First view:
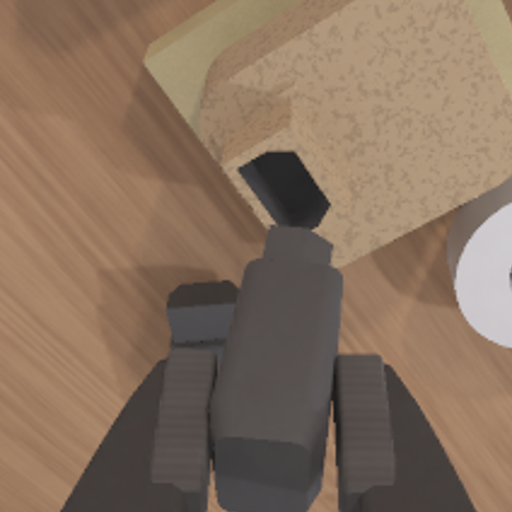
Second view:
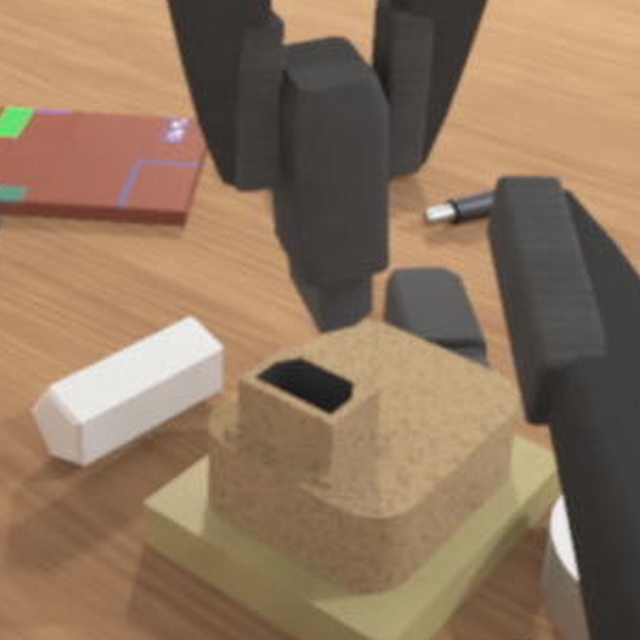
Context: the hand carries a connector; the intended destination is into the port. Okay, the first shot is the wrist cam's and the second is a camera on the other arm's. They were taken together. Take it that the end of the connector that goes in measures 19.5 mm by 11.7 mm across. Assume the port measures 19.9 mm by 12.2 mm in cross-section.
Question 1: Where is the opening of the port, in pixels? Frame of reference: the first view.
x=288, y=192
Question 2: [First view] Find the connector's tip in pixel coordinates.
x=300, y=269
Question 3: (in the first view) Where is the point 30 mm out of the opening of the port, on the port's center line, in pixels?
x=288, y=272
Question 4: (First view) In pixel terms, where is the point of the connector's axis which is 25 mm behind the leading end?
x=284, y=358
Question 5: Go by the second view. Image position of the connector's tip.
x=332, y=298
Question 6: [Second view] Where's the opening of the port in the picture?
x=309, y=382
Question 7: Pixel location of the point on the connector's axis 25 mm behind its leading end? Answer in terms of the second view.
x=328, y=191
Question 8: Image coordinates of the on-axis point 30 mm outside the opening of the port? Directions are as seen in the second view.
x=316, y=256
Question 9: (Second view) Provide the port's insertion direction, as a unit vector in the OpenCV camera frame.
[-0.06, 0.88, 0.47]
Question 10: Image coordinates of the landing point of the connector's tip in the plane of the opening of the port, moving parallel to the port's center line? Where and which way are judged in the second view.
x=327, y=392
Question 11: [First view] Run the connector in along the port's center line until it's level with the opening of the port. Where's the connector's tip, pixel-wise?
x=299, y=211
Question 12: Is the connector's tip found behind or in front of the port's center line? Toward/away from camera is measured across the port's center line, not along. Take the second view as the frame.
in front
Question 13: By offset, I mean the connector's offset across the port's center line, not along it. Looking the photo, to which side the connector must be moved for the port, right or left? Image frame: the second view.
Left
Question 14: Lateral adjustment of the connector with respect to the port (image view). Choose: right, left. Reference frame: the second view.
Left
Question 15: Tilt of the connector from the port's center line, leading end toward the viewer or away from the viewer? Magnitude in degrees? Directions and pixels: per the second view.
7 deg away
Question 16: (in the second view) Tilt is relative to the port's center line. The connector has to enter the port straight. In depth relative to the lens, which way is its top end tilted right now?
Toward the lens
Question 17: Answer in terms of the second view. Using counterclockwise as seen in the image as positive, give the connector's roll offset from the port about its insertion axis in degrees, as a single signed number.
-34
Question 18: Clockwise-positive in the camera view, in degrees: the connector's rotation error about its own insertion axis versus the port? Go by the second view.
34°
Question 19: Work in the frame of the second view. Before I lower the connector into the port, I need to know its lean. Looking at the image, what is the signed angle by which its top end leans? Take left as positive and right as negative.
5°
